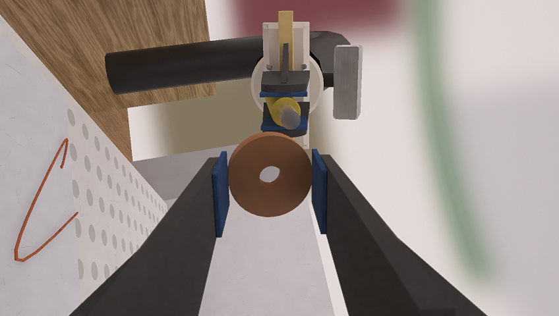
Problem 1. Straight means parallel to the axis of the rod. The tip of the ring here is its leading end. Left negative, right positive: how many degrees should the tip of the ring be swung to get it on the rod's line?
5°
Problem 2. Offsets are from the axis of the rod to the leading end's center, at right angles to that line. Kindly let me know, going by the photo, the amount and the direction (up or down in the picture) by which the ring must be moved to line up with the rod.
Up, 20.5 mm
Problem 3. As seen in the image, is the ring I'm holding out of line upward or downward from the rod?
downward
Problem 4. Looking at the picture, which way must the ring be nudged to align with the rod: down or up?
Up
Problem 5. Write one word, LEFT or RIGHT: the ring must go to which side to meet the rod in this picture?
RIGHT
